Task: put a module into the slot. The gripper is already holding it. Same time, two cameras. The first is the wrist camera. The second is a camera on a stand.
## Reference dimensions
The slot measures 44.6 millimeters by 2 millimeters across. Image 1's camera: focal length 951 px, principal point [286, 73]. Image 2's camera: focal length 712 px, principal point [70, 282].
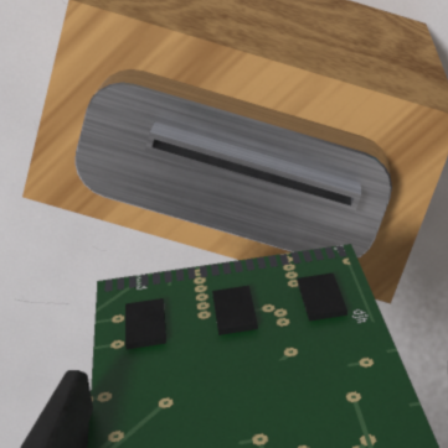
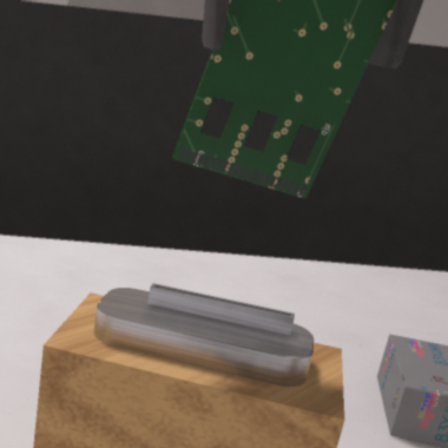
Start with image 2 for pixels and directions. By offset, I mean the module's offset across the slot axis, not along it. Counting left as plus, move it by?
-1.5 mm

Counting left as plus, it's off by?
1.5 mm

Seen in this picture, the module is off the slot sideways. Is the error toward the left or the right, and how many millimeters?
Toward the left, 1.5 mm

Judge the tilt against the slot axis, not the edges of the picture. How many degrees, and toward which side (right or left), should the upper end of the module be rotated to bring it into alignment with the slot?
11.6° to the left

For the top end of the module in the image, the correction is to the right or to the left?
left
